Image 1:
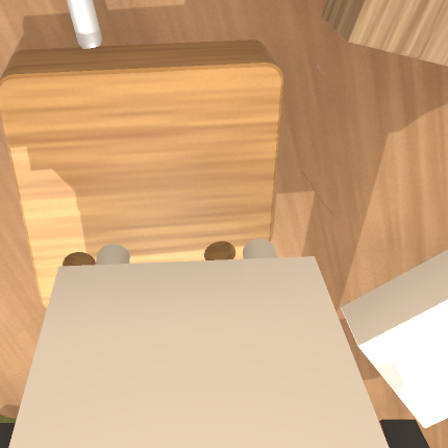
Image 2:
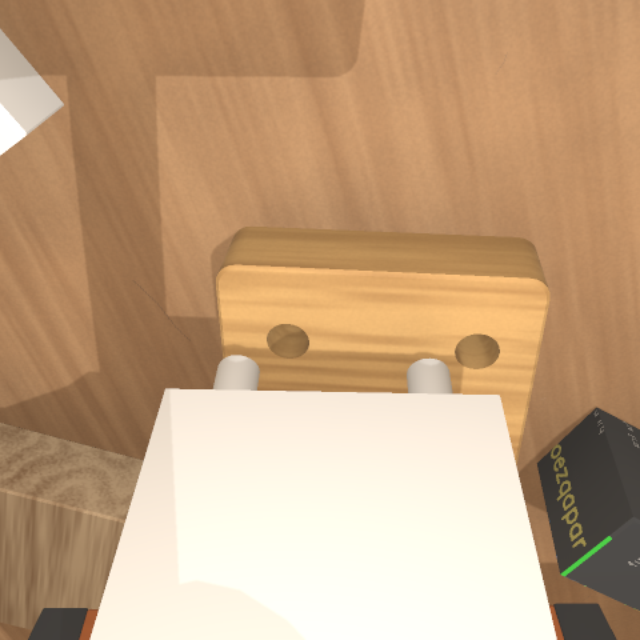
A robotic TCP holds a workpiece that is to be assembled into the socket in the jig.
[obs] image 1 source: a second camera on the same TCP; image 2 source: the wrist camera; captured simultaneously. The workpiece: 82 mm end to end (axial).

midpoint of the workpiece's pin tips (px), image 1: (186, 253)
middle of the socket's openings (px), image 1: (150, 259)
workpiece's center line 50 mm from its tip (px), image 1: (194, 405)
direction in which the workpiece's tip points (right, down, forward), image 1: [-0.05, -0.47, 0.88]
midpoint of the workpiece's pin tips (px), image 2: (333, 370)
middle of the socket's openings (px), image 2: (381, 346)
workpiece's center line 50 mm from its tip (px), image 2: (325, 591)
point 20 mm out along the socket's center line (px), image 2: (378, 410)
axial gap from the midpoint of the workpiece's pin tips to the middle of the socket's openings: 3.7 mm
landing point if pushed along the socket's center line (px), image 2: (334, 359)
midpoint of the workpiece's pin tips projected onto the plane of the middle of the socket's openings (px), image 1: (185, 244)

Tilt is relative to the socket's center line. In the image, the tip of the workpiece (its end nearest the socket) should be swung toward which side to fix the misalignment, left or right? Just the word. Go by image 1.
left

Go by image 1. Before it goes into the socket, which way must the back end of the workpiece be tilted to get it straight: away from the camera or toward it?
The back end must be tilted 4° away from the camera.

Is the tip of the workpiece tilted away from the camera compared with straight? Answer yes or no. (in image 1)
yes

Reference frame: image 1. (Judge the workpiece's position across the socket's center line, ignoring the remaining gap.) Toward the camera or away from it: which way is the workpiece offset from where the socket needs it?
Toward

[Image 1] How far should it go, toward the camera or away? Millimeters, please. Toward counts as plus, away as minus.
-3.8 mm
